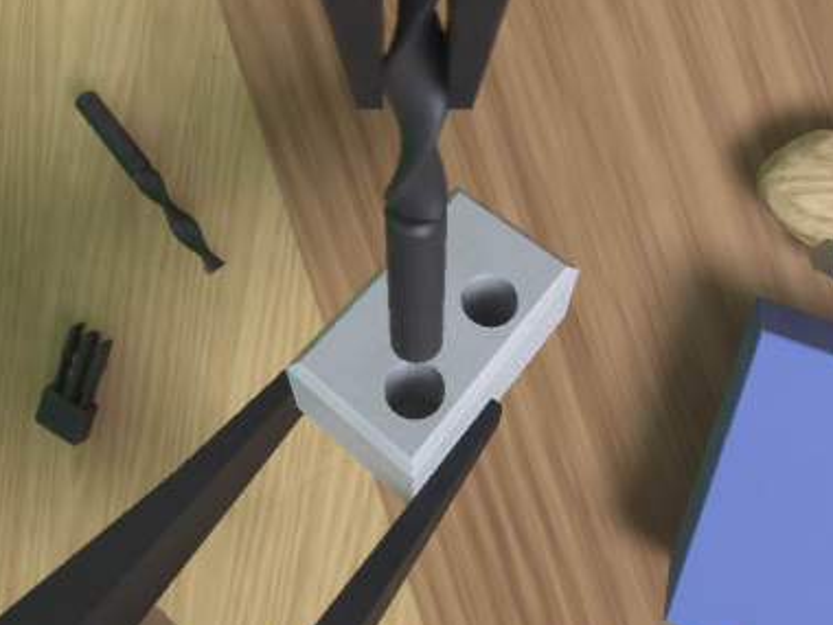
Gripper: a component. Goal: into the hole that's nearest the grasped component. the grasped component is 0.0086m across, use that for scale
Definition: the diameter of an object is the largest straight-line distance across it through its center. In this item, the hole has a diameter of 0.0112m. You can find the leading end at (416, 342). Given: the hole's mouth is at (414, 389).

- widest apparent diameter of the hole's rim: 61 px
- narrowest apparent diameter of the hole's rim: 60 px
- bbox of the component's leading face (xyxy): [395, 323, 437, 361]
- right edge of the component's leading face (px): (437, 342)
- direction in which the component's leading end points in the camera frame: [0.01, 0.71, 0.71]
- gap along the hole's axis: 22.3 mm
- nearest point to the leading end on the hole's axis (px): (414, 341)
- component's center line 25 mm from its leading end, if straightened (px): (417, 272)
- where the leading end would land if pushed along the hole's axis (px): (416, 389)
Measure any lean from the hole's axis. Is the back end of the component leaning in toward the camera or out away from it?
away
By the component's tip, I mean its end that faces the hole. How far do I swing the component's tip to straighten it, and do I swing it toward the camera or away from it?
8°, away from the camera
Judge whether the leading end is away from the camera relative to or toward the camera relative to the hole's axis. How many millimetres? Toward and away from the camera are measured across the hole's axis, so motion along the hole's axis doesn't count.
toward, 0.1 mm
